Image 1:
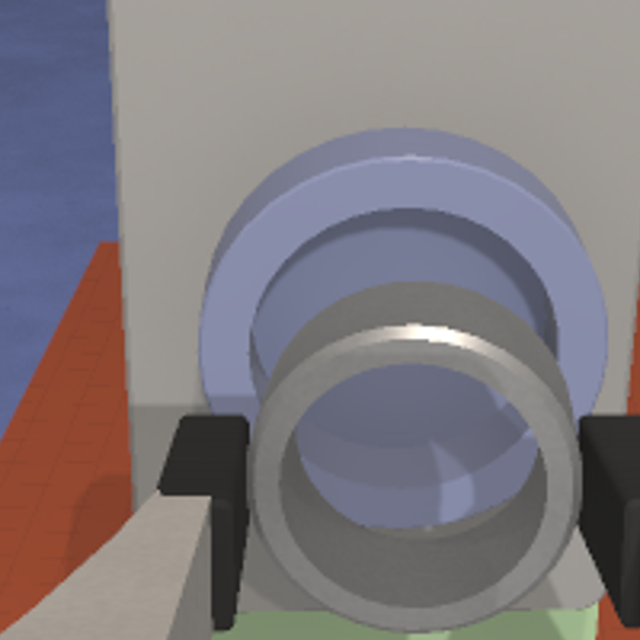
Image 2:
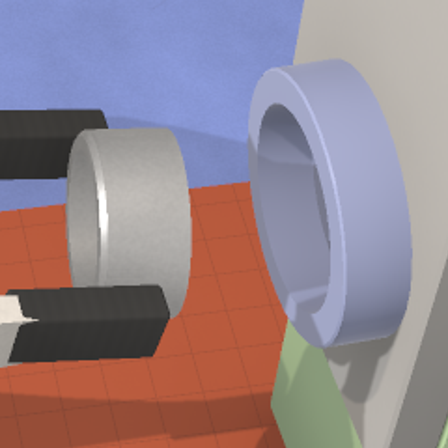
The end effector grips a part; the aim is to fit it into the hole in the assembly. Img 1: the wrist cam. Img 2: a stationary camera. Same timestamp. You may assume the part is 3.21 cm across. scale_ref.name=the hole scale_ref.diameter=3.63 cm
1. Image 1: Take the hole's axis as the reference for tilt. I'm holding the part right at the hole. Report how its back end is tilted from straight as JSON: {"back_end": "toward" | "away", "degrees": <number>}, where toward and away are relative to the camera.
{"back_end": "toward", "degrees": 6}
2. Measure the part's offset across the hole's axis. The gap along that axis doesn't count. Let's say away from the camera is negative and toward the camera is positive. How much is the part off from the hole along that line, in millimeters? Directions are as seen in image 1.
+1.8 mm
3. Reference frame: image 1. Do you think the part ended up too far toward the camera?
Yes
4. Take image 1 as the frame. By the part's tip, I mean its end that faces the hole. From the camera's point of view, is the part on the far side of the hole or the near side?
The near side
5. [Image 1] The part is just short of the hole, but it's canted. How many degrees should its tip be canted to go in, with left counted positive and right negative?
+5°
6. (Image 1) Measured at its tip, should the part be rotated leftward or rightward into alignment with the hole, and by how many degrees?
Leftward, 5°
